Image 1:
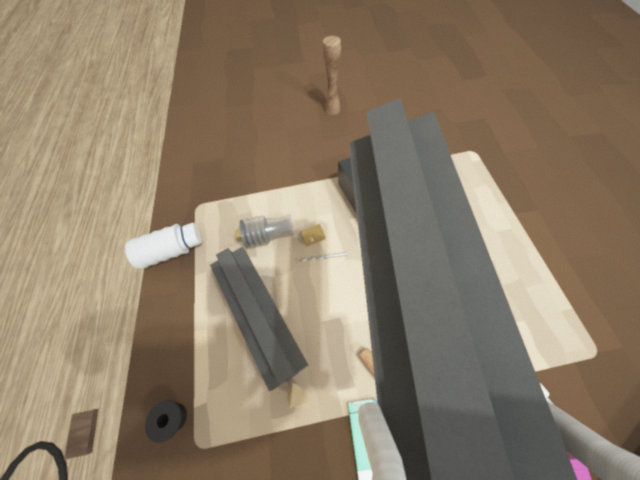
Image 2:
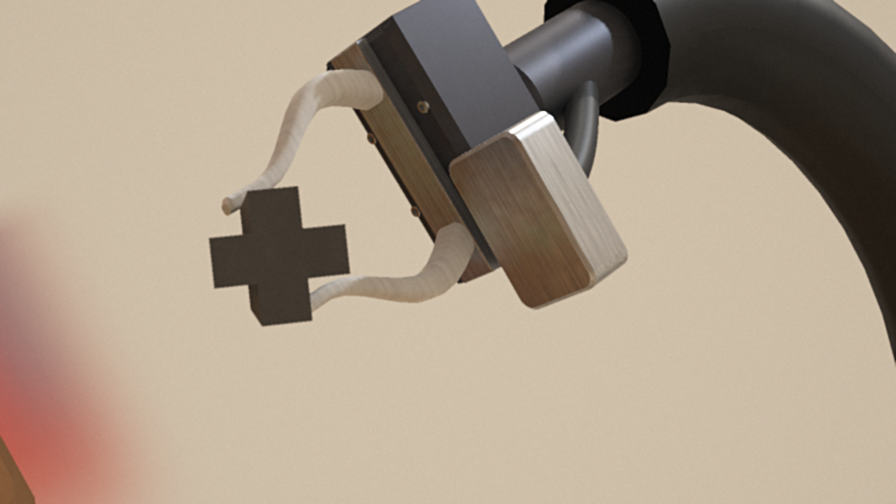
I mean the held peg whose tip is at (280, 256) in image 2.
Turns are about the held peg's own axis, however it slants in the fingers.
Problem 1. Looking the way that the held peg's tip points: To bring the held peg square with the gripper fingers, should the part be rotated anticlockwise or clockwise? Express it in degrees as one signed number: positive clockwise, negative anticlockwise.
25

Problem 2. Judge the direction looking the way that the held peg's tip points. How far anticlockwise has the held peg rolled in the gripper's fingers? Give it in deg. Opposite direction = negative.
25
